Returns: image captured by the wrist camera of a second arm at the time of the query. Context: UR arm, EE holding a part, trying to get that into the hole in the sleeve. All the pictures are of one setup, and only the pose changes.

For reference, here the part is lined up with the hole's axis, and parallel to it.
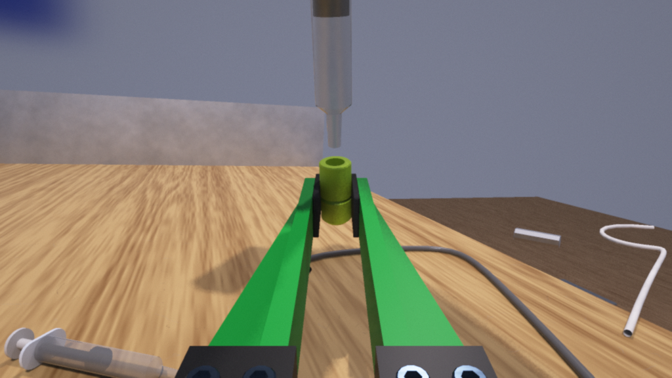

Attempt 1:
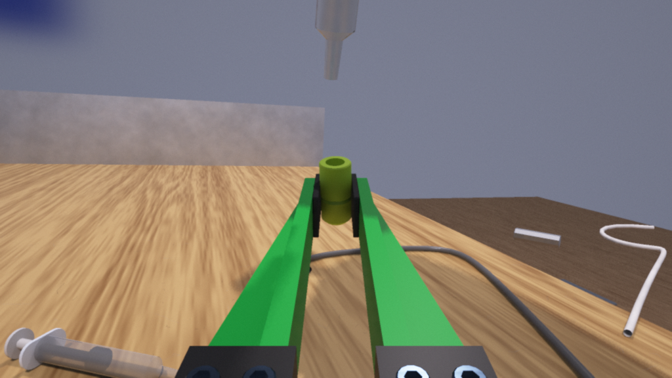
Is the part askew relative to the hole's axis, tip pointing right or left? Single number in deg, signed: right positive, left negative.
-7
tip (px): (330, 78)

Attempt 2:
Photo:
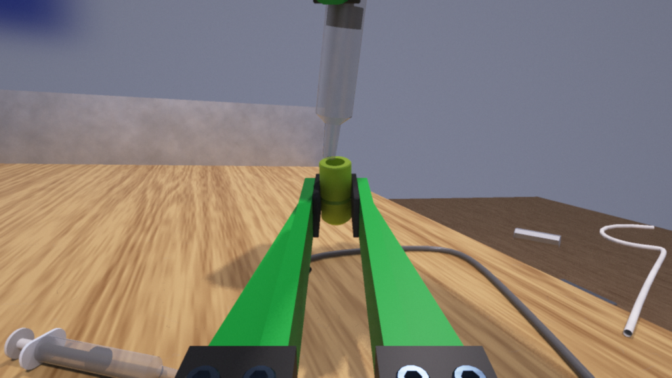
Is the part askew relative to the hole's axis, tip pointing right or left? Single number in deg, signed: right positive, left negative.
-8
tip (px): (328, 157)

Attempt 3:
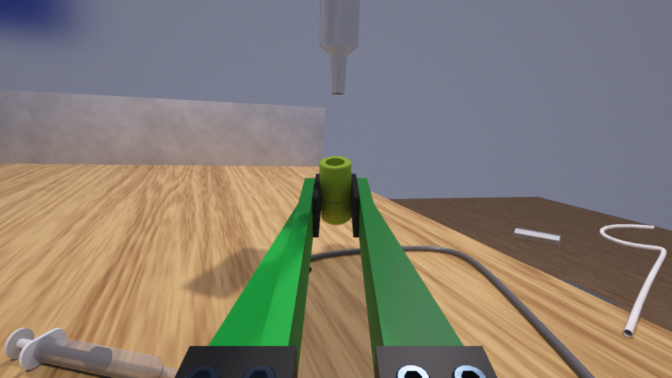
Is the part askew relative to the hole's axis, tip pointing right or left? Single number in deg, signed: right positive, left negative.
-3
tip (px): (337, 93)

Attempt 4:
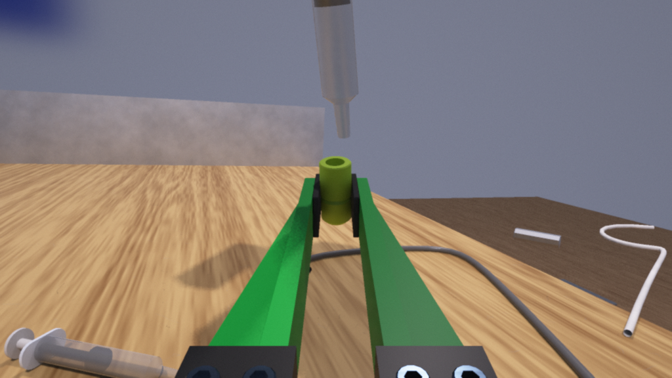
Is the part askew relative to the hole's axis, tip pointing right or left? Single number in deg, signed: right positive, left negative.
+4
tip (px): (344, 136)

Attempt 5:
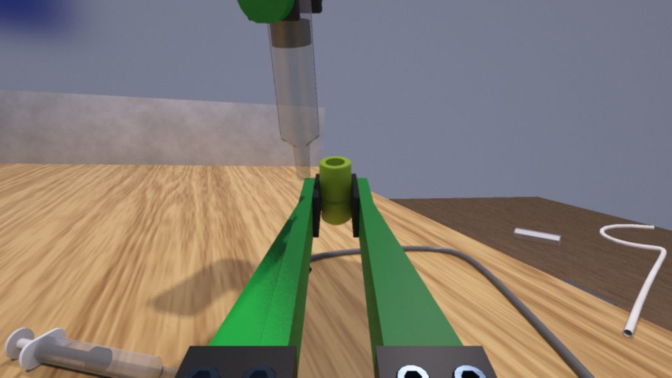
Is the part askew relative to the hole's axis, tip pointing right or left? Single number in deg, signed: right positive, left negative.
+1
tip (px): (303, 177)

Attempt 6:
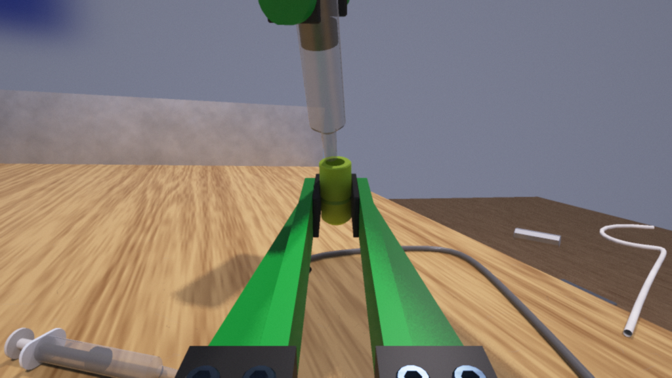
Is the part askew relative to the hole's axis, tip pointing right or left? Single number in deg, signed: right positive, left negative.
+3
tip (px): (331, 157)

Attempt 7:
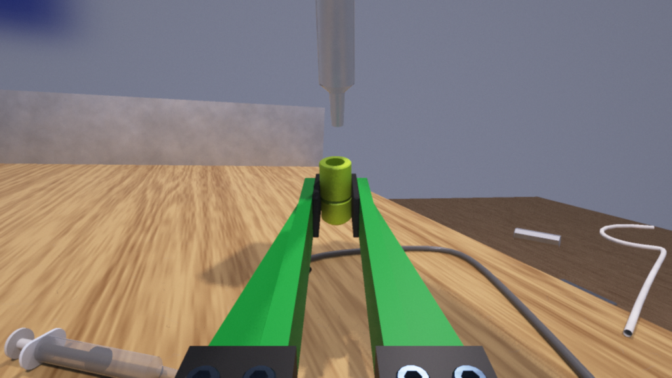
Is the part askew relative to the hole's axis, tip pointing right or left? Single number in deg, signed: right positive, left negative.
0
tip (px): (337, 125)
